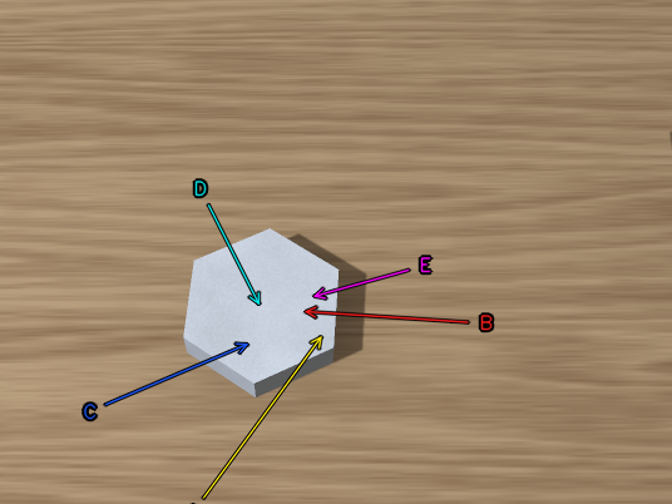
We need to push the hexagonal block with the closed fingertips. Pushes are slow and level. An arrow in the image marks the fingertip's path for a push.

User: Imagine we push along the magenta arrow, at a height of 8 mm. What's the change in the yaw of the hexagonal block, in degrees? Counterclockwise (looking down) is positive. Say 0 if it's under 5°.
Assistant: 0

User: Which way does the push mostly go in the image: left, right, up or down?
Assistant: left

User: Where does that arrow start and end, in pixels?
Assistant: From [408, 270] to [314, 296]
